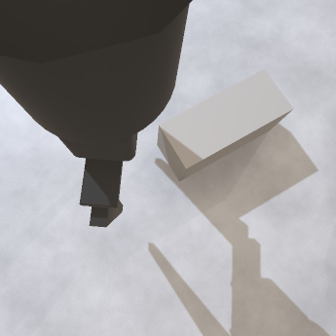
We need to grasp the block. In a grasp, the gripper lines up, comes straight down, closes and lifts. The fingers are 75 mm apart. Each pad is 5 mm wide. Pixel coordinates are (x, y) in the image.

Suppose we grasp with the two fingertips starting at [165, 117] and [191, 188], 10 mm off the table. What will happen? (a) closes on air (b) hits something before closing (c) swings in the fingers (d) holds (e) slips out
d
